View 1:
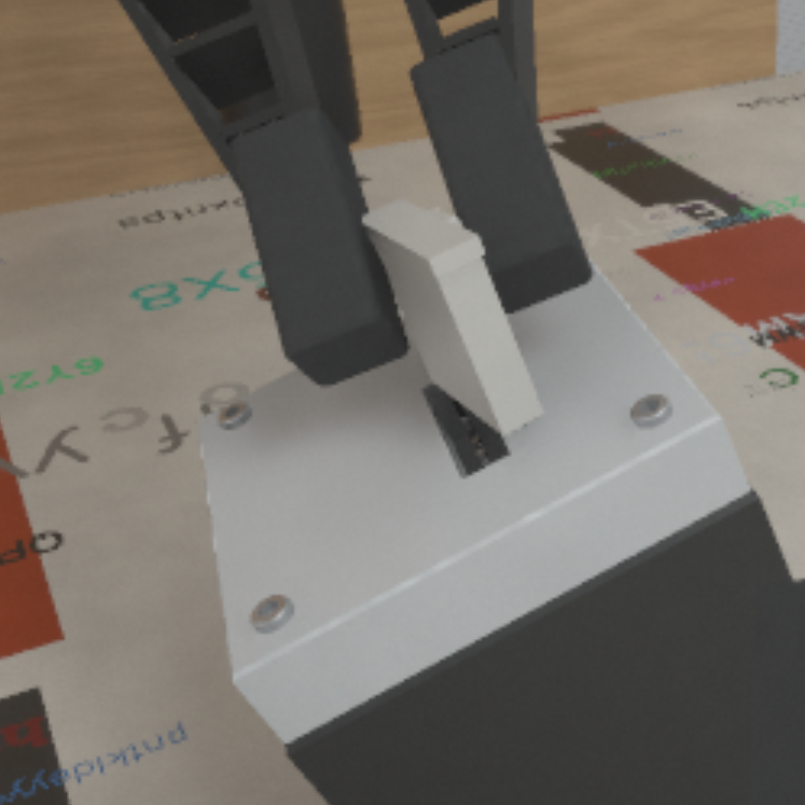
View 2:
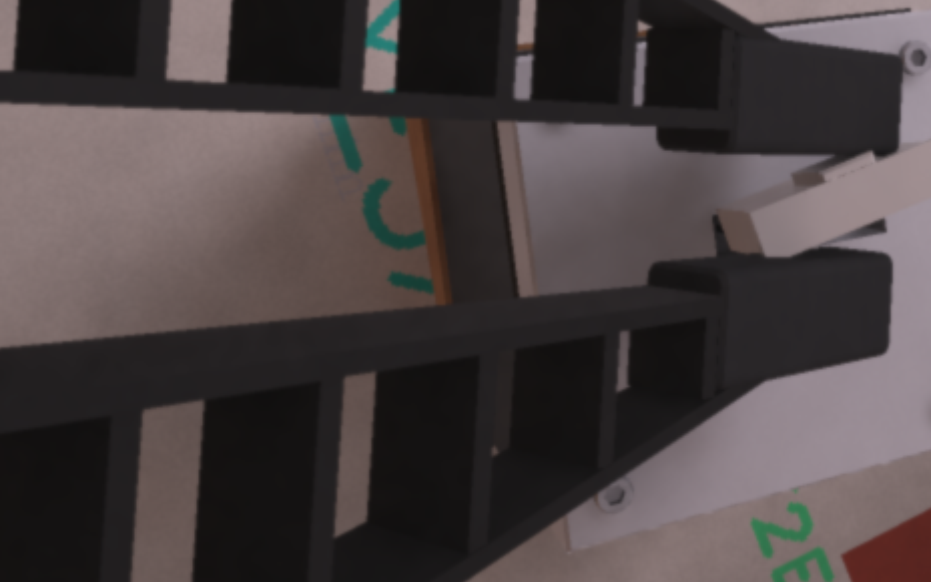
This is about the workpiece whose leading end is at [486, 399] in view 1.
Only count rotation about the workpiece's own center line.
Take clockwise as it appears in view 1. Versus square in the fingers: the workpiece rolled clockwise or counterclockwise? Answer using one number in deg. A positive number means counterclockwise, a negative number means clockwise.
+23
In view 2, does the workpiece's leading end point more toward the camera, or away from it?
Away
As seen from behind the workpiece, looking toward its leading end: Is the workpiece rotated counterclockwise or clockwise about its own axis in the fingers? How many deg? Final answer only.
23° counterclockwise
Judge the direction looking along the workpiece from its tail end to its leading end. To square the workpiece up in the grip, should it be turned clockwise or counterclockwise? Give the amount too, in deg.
23° clockwise
